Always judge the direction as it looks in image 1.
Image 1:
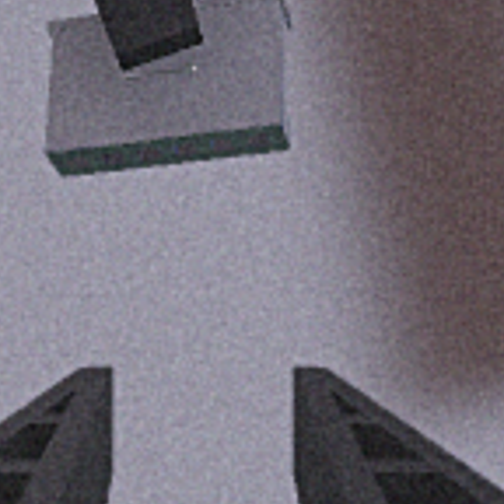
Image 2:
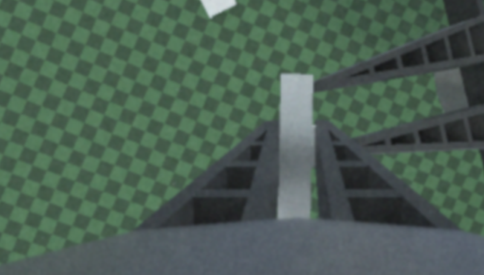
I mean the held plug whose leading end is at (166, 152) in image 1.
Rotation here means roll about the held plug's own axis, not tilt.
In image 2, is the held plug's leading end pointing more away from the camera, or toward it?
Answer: away
